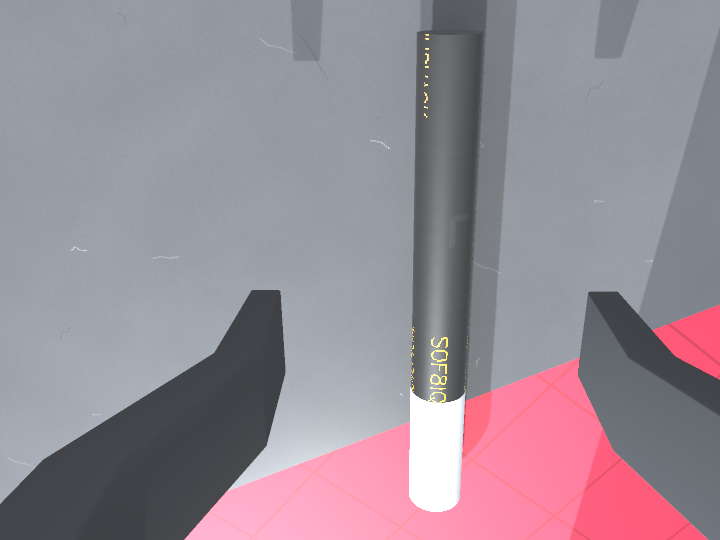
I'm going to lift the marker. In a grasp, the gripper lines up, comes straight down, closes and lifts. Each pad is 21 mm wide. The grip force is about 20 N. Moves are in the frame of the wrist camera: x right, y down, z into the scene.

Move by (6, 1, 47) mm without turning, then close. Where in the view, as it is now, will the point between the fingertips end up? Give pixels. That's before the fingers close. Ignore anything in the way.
(433, 324)

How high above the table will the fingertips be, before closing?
3 mm

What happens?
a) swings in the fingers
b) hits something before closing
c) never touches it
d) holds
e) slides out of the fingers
d

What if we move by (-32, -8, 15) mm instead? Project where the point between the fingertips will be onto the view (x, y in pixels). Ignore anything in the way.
(295, 297)

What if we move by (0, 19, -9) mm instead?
(436, 429)

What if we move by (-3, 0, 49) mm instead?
(403, 318)

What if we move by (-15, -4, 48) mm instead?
(364, 306)

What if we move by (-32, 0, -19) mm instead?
(278, 342)

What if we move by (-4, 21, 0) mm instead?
(415, 425)
